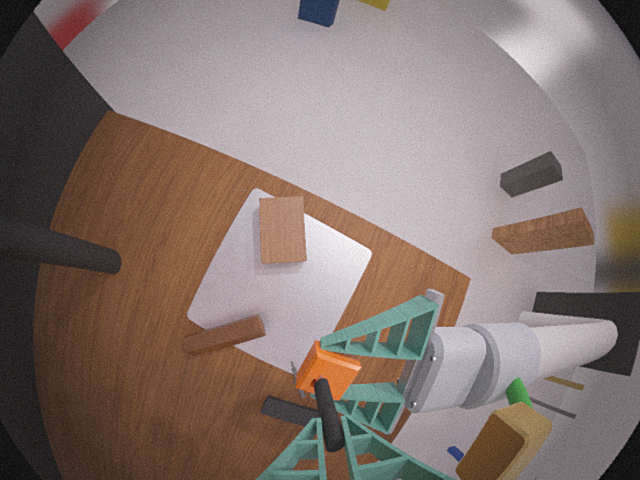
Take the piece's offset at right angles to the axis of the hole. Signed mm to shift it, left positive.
3.1 mm

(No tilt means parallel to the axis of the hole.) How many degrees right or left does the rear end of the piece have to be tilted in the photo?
4.8° left.

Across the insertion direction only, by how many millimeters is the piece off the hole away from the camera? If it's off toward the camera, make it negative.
-5.3 mm

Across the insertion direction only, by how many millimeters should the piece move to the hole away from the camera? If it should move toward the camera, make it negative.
+5.3 mm

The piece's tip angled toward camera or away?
toward

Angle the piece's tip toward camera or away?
away

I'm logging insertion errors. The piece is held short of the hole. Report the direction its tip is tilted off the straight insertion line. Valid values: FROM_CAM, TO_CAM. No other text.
TO_CAM
